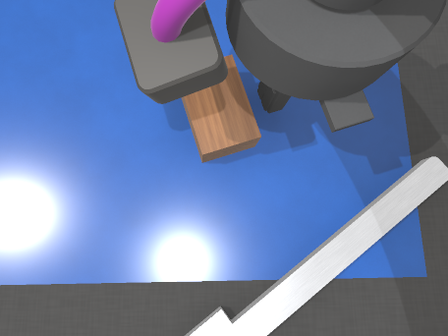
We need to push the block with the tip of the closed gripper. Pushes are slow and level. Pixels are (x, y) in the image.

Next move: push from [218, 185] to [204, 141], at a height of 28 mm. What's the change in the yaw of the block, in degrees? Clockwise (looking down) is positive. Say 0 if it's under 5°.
13
